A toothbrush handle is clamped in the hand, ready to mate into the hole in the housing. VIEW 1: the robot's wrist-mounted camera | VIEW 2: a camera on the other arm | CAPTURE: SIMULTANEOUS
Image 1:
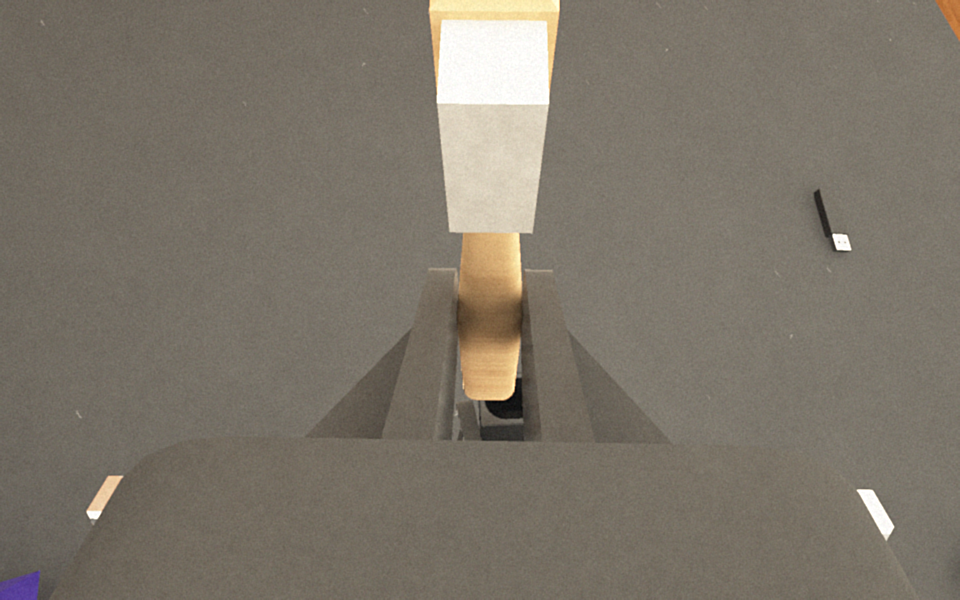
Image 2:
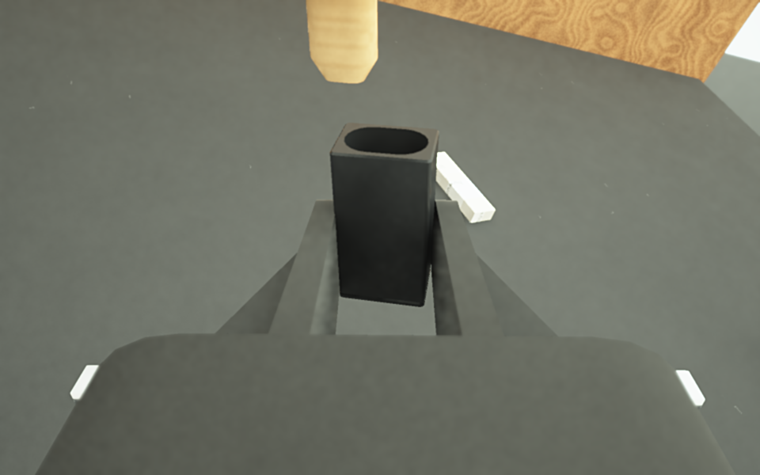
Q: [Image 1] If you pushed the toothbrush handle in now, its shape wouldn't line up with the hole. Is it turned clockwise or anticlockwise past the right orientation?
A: It's turned clockwise past it.
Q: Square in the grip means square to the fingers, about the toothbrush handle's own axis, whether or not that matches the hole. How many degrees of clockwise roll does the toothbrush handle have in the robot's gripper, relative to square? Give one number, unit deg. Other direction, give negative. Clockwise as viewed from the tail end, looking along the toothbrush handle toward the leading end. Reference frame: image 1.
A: 0
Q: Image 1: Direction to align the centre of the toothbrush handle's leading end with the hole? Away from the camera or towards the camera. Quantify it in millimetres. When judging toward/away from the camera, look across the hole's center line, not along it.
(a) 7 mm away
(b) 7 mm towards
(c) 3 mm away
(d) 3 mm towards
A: c
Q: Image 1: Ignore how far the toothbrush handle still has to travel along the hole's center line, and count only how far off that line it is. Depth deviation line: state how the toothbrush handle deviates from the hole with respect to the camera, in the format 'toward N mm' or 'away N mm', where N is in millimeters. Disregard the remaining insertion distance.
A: toward 3 mm
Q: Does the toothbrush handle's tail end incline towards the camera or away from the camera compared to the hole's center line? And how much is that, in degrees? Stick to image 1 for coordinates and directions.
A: 0 degrees
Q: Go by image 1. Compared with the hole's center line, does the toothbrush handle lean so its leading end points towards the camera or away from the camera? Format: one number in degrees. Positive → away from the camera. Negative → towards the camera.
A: 0
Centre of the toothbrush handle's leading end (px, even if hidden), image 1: (488, 391)
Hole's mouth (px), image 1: (516, 397)
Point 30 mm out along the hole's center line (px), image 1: (521, 361)
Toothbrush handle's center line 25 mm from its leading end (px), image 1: (489, 358)
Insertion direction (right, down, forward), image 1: [0.01, 0.41, 0.91]
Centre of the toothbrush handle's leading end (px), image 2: (344, 78)
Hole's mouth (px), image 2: (386, 140)
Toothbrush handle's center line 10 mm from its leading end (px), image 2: (342, 22)
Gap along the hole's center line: 13 mm
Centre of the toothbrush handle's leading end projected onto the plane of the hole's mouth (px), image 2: (347, 141)
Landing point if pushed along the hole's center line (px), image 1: (488, 405)
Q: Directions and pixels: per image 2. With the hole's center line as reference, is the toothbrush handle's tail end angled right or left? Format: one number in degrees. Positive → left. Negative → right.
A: 0
